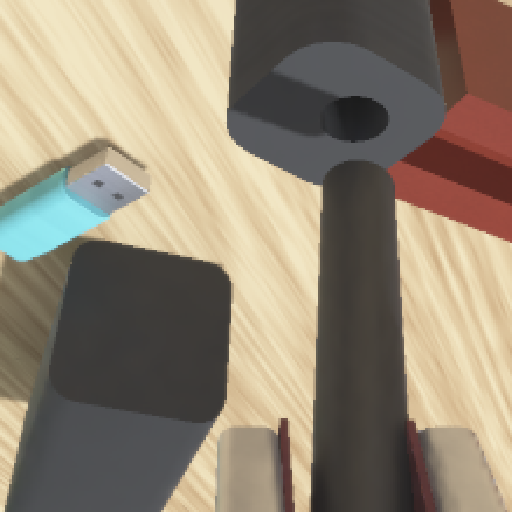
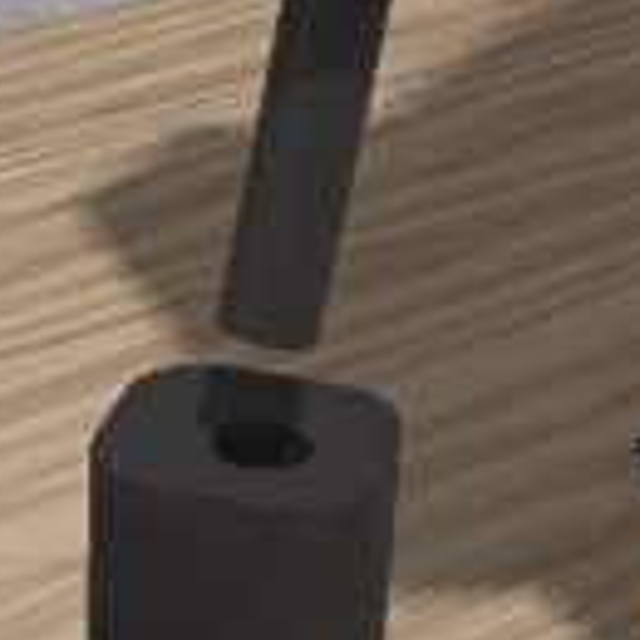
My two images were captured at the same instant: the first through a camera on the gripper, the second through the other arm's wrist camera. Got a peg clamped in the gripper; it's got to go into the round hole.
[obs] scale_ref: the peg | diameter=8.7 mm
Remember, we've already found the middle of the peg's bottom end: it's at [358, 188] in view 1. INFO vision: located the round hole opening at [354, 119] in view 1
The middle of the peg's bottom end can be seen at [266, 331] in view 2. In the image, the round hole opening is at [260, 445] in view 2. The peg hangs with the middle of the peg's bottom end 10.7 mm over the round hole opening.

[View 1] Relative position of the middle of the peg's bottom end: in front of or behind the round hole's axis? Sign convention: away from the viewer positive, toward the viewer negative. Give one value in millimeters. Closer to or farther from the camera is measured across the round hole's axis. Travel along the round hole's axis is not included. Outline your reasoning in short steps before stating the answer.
View 1: tip at [358, 188], round hole at [354, 119]
View 2: tip at [266, 331], round hole at [260, 445]
Let g be the gap along the axis, d the offset away from view 1's camera, and s the offset to the right in view 1
s ≈ 0.0 mm
In view 1 it looks 8.1 mm out along the axis: 0.76 g + 0.65 d = 8.1
In view 2 it looks 9.5 mm out along the axis: 0.88 g - 0.23 d - 0.41 s = 9.5
Solving: g = 10.8 mm, d = -0.1 mm
So: -0.1

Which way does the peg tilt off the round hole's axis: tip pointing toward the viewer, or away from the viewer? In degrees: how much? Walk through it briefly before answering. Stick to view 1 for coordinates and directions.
If it were straight, the peg would be seen about 53° from end-on
It's seen about 42° from end-on
Its back end leans 53 - 42 = 11° toward the viewer, so its tip points away from the viewer
So: away, 11 deg
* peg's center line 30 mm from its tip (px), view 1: [360, 412]
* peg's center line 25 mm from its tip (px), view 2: [327, 41]
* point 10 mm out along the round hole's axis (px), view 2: [265, 339]
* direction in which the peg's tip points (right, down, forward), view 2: [-0.16, 0.93, 0.32]
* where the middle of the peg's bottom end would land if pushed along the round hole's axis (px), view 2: [260, 445]
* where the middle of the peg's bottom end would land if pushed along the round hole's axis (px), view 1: [354, 119]
